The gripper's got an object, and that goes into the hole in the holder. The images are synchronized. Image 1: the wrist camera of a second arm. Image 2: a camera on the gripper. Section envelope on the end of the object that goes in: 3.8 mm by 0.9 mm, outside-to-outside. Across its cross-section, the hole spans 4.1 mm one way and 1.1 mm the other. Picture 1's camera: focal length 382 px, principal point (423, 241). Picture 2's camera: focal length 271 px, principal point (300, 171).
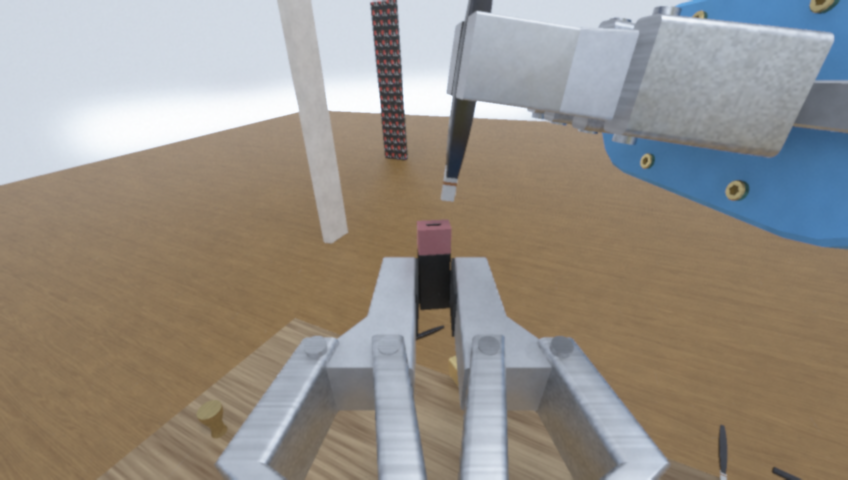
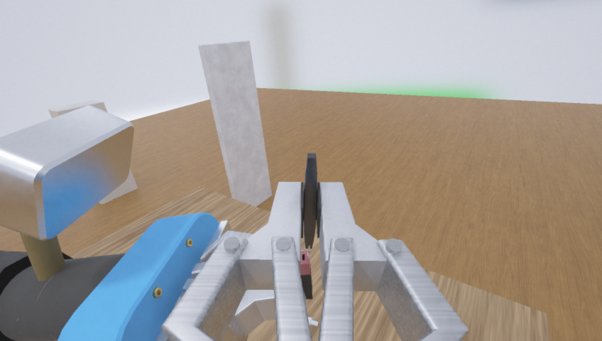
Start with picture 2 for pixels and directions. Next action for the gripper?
Tilt the object's back end 4° to the left and 9° away from the viewer, pivoting on its tip. Move the object 0.3 cm to the left and 0.4 cm away from the viewer. Then slide it straight in.
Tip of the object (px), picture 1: (447, 200)
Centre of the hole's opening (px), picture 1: (433, 224)
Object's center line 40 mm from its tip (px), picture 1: (474, 34)
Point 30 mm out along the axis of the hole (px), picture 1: (433, 108)
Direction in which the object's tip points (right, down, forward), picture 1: [-0.13, 0.91, 0.38]
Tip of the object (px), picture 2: (308, 254)
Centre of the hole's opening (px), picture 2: (303, 257)
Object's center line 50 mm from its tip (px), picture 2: (311, 171)
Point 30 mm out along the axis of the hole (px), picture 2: (298, 208)
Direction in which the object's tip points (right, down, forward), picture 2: [0.00, 0.79, 0.61]
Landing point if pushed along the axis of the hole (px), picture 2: (309, 263)
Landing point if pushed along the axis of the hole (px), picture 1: (447, 219)
